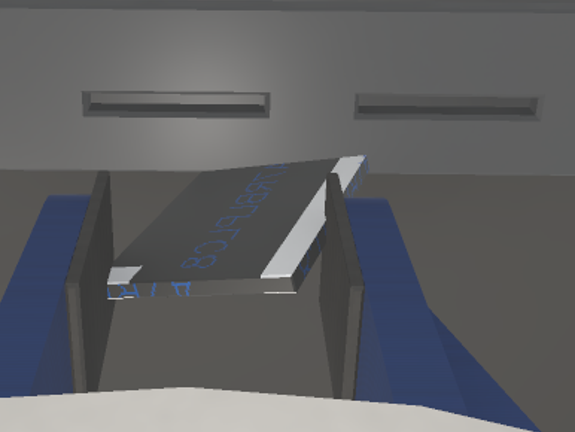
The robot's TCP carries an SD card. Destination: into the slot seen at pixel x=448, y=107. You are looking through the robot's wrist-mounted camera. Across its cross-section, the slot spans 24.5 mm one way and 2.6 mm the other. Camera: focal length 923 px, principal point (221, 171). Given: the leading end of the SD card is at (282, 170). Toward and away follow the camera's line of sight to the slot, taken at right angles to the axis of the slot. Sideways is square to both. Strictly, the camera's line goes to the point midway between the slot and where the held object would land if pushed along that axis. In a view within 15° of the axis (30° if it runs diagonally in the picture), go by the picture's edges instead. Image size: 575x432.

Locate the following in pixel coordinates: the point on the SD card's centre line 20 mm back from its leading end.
(229, 237)

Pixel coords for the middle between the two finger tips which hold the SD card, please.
(217, 237)

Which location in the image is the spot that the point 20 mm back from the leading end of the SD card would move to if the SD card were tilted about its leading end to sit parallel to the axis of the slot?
(291, 244)

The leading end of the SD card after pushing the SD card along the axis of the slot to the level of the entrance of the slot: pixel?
(280, 154)

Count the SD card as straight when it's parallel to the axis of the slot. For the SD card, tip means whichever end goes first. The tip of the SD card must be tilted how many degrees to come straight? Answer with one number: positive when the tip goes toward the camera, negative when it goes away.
+8°

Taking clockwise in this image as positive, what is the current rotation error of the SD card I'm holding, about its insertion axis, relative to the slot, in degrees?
-16°

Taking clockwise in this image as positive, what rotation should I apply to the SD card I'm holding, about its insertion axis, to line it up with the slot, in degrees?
+16°

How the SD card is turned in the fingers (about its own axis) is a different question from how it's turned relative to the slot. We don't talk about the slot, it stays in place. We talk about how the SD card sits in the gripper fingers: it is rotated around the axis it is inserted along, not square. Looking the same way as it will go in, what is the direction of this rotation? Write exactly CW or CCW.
CCW

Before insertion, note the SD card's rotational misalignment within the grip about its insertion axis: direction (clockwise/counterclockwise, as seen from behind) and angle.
Counterclockwise, 16°

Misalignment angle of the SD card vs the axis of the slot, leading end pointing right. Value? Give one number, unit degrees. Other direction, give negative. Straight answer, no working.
19

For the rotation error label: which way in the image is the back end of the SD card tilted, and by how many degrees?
Left, 19°
